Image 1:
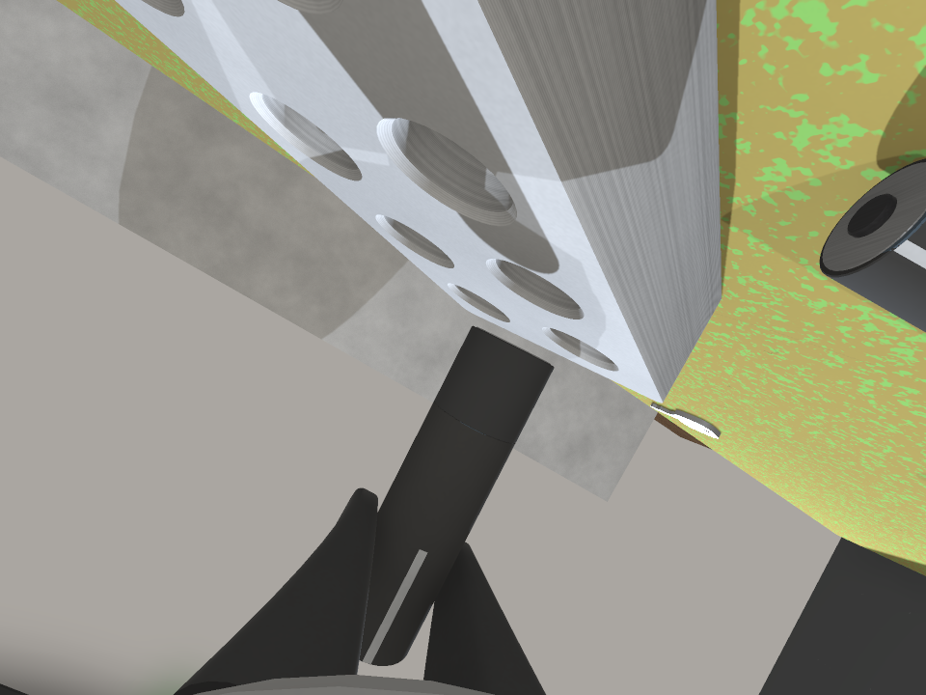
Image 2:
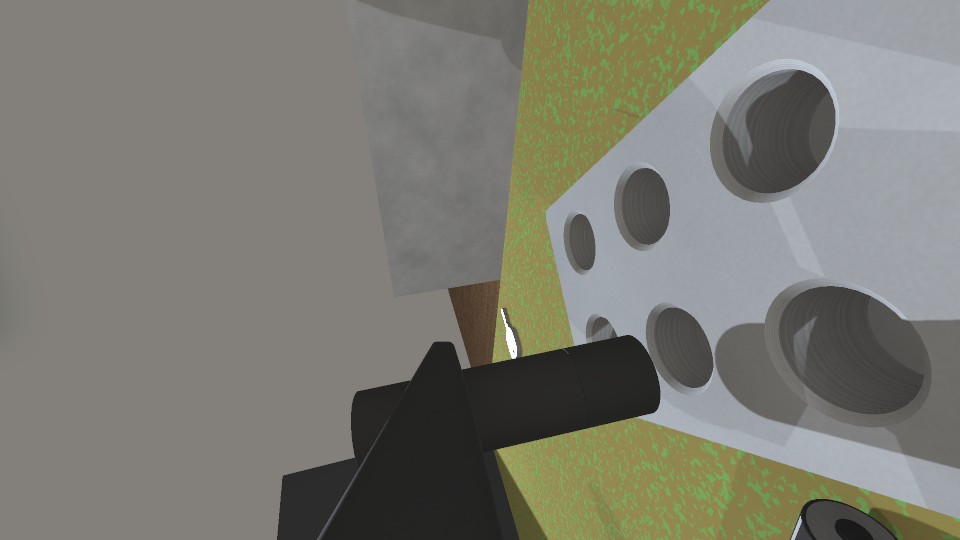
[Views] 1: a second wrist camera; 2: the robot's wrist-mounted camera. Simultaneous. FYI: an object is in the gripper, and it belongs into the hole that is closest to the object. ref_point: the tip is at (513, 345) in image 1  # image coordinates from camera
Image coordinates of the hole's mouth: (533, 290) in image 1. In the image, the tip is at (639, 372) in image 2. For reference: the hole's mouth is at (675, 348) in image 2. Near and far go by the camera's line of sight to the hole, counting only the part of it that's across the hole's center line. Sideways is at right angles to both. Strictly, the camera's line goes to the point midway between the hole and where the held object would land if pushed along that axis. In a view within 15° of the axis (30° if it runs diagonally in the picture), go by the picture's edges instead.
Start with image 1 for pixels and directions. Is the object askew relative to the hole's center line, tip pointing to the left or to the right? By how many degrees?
left, 4 degrees
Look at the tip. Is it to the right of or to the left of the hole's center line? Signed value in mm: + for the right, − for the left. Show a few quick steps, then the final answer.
Tip at (513, 345), hole at (533, 290)
Gap along the axis ≈ 12.4 mm
Pushed straight in, it lands at (544, 292)
Its miss has a component of 10.5 px to the right
Scale that way ≈ 4.91 px/mm
Offset = 10.5 / 4.91 = 2.1 mm
Answer: 2.1
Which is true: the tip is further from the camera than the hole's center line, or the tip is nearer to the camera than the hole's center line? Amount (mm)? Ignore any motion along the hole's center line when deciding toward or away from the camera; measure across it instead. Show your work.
Image 1: tip at (513, 345), hole at (533, 290)
Image 2: tip at (639, 372), hole at (675, 348)
Let g be the gap along the axis, d the offset away from image 1's camera, and s the offset to the right in image 1
s ≈ 2.1 mm
In image 1 it looks 11.3 mm out along the axis: 0.97 g + 0.24 d = 11.3
In image 2 it looks 3.6 mm across the axis (down is positive): -0.63 d + 0.78 s = 3.6
Solving: g = 12.4 mm, d = -3.1 mm
Answer: nearer, 3.1 mm
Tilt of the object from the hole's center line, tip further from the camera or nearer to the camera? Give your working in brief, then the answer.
Tip at (513, 345)
50 mm back along its center line: (401, 565)
If it were straight, that would be at (381, 567)
The difference has a component of 10.5 px further from the camera
At about 2.1 px/mm, that's 10.5 / 2.1 = 5.0 mm
Its back end leans asin(5.0 / 50) = 6° that way, so its tip points nearer to the camera
Answer: nearer
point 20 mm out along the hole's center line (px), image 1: (484, 373)
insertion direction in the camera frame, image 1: [0.51, -0.86, 0.06]
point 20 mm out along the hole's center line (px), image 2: (603, 364)
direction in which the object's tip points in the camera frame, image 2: [0.98, -0.18, 0.10]
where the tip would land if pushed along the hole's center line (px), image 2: (683, 362)
